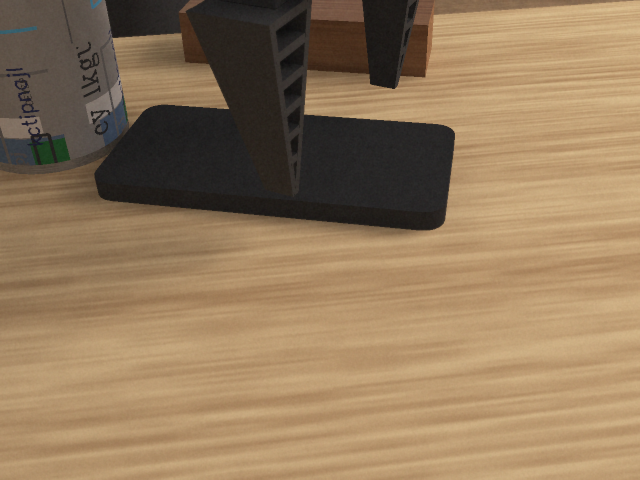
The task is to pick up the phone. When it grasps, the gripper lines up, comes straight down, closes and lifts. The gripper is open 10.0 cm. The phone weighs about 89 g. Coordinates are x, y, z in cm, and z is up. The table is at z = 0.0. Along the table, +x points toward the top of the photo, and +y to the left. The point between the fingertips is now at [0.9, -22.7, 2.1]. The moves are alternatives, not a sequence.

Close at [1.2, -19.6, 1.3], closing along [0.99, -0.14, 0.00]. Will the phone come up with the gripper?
No.

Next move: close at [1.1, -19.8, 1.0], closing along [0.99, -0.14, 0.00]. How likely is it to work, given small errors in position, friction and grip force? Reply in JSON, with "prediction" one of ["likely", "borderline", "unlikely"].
{"prediction": "borderline"}
